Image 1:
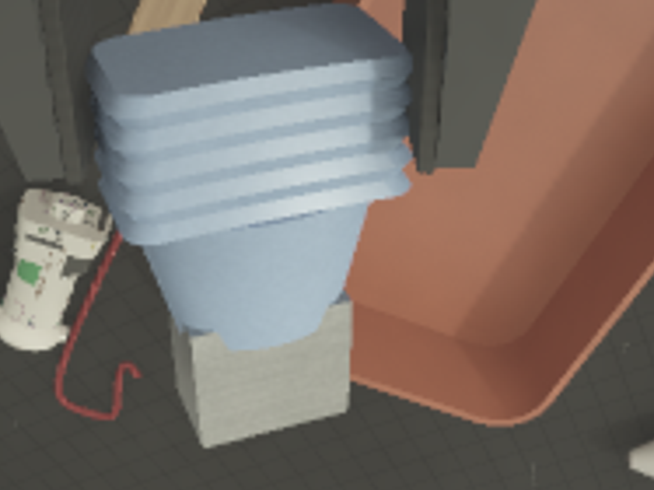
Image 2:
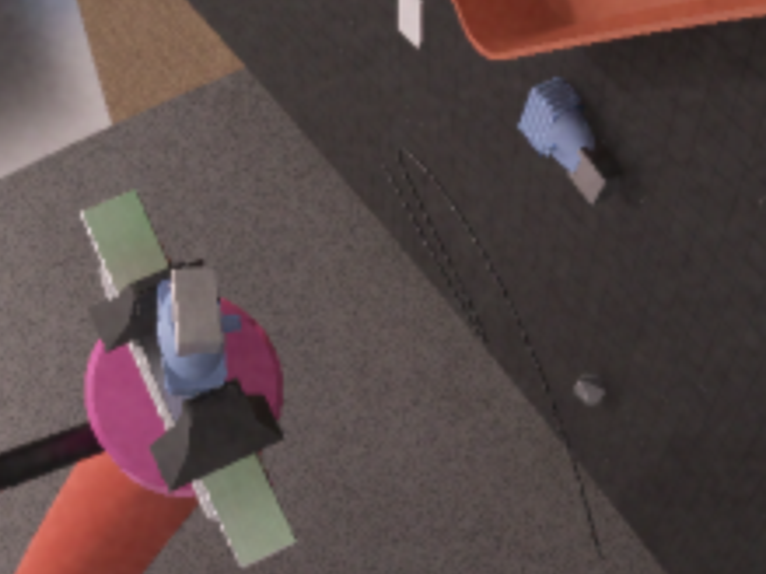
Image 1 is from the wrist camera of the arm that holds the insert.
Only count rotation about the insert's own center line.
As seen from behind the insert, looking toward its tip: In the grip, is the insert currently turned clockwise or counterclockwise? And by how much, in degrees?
counterclockwise, 19°
